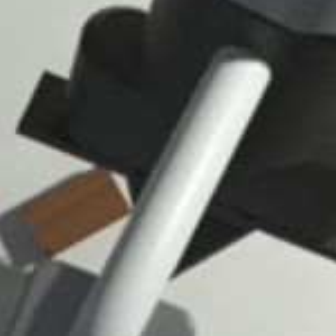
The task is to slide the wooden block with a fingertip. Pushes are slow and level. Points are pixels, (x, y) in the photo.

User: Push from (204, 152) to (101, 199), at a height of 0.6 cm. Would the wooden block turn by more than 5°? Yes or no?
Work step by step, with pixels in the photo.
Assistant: In the photo, it goes mostly left.
The center of mass is at (76, 210).
The push's line passes through the center of mass.
Pushing left, through the center of mass, slides it with almost no turn.
Answer: No
